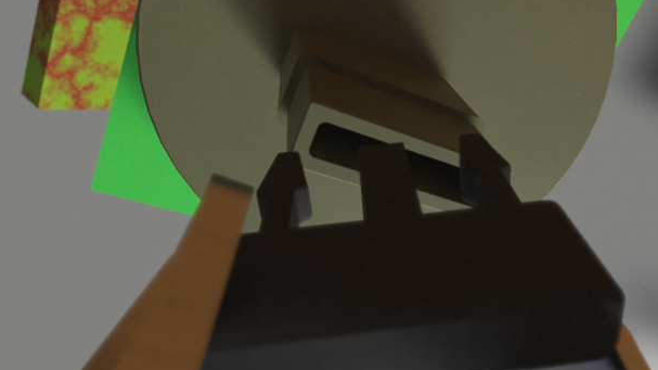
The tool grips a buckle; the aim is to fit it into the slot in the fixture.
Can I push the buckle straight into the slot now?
Not yet. Tilt the buckle's back end 4.2 degrees to the right, pivoting on its leading end. Turn it 27.3 degrees clockwise, as seen from its back end. Shift the buckle 3.1 mm to the right and 9.6 mm further from the camera. Then slide it straight in.
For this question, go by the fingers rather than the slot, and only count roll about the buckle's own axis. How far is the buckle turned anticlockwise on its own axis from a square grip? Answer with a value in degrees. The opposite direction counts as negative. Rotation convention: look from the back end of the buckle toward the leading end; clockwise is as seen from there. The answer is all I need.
30.1
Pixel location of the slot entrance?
(405, 167)
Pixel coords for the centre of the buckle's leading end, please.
(381, 160)
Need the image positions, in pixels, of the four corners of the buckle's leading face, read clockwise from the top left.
(275, 153), (480, 132), (480, 167), (282, 188)
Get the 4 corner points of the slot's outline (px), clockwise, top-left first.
(320, 119), (495, 179), (479, 209), (306, 155)
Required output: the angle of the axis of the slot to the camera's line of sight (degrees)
27.4 degrees
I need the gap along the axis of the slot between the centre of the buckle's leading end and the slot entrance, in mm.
13.6 mm
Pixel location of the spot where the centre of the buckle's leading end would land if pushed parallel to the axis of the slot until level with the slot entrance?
(369, 127)
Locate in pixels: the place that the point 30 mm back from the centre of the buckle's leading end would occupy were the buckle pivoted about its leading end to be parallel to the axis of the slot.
(426, 286)
